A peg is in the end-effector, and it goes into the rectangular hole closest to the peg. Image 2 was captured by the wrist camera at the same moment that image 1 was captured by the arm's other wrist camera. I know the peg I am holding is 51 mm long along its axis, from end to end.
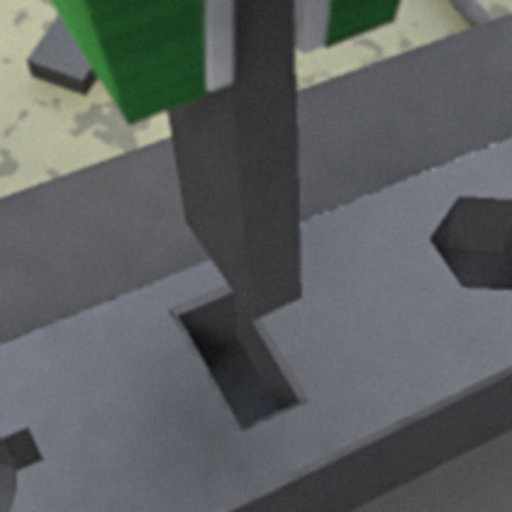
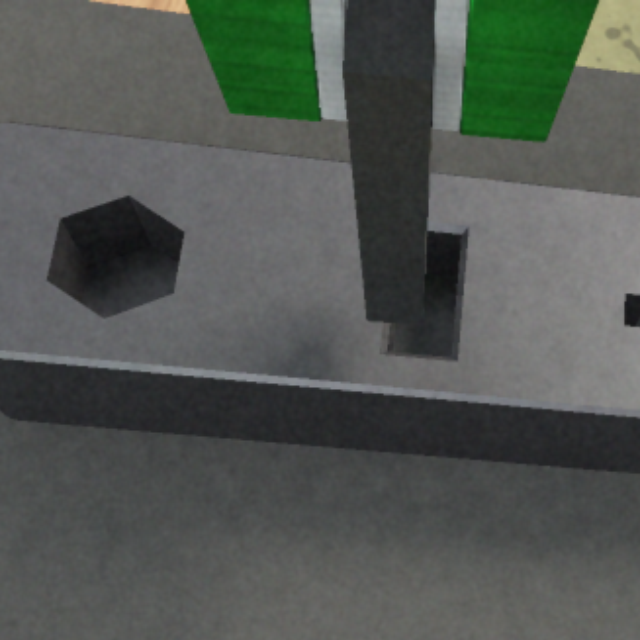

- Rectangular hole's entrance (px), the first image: (237, 354)
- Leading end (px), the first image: (242, 259)
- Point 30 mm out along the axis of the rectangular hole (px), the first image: (230, 220)
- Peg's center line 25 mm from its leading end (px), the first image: (227, 110)
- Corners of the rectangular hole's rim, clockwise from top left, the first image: (176, 311), (234, 287), (300, 398), (240, 425)
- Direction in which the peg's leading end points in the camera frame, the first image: [-0.07, 0.48, 0.87]
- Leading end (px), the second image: (398, 257)
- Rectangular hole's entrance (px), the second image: (425, 288)
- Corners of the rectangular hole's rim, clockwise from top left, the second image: (400, 224), (462, 231), (451, 354), (387, 348)
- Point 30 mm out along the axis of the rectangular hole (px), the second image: (428, 163)
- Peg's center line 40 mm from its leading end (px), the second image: (395, 63)
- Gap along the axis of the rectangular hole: 15 mm
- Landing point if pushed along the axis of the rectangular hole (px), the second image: (399, 312)
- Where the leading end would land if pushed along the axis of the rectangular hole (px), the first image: (245, 322)

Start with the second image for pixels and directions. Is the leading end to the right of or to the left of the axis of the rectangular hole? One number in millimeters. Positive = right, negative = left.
-3

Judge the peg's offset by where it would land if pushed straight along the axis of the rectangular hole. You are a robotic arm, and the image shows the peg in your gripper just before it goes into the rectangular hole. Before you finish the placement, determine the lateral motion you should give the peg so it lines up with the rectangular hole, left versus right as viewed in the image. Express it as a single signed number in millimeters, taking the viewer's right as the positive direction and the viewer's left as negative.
+3 mm

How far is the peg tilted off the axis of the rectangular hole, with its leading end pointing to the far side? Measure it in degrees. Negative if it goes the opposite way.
4

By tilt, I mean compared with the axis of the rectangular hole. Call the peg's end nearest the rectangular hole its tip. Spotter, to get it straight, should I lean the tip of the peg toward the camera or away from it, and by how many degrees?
Toward the camera, 4°

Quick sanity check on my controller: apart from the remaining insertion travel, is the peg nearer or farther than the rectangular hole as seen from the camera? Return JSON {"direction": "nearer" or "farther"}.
{"direction": "nearer"}

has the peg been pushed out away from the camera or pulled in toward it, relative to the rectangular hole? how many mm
pulled in toward the camera, 4 mm

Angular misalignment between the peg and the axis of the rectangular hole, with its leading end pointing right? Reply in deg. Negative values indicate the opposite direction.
0

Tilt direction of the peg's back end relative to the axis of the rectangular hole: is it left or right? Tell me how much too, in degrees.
0°

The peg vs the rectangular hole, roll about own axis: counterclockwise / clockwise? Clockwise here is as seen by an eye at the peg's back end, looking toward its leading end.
Counterclockwise

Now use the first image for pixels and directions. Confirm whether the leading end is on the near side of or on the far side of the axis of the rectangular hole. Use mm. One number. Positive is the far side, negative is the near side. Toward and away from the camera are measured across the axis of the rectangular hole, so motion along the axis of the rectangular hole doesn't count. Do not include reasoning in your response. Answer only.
5

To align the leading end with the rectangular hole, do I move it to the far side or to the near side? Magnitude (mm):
Near side, 5 mm
